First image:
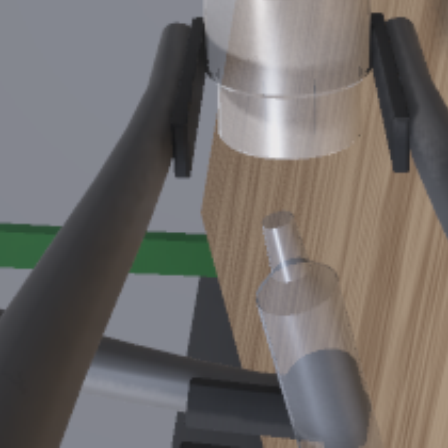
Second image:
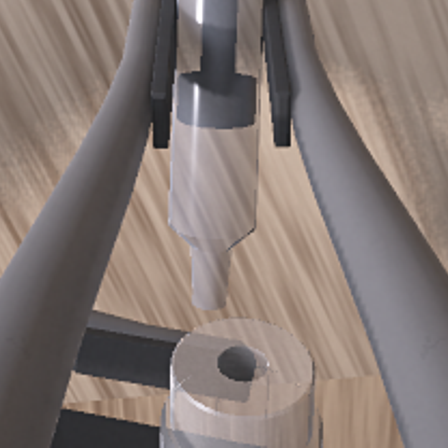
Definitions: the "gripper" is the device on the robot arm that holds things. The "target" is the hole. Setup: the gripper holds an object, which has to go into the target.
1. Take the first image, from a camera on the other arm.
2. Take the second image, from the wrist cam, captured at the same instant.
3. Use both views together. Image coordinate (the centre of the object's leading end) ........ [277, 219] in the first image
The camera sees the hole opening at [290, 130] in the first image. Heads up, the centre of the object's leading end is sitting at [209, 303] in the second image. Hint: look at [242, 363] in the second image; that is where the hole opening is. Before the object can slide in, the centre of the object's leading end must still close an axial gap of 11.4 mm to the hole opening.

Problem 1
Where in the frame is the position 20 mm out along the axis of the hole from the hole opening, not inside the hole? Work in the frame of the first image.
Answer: [293, 255]
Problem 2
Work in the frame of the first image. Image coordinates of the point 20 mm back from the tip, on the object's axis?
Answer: [311, 340]
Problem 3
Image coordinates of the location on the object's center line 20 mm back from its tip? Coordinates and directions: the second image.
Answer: [214, 161]
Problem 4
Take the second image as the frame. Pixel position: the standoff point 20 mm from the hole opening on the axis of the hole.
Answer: [246, 240]
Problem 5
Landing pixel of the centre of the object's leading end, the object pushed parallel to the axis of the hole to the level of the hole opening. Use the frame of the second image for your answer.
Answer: [208, 373]
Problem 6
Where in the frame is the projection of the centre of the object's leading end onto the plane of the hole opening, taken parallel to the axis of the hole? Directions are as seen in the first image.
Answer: [275, 144]
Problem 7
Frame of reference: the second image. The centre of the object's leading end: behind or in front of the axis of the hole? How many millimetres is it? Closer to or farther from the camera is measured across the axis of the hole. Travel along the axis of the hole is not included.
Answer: 2.4 mm in front
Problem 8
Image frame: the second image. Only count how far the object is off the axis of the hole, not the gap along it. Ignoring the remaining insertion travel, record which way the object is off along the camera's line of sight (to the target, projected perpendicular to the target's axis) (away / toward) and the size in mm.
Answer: Toward, 2.4 mm
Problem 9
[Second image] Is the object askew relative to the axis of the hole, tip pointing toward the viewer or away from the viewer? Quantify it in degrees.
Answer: 13 degrees toward
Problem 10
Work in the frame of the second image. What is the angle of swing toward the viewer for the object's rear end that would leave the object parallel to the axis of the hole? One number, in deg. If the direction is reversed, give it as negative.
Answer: 13
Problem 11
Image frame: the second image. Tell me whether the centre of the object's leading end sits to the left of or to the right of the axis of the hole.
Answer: Left
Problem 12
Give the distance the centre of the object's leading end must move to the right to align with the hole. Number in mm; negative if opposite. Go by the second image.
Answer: 5.0
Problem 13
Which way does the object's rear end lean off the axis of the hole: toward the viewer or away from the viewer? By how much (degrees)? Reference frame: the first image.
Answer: 1 degree away
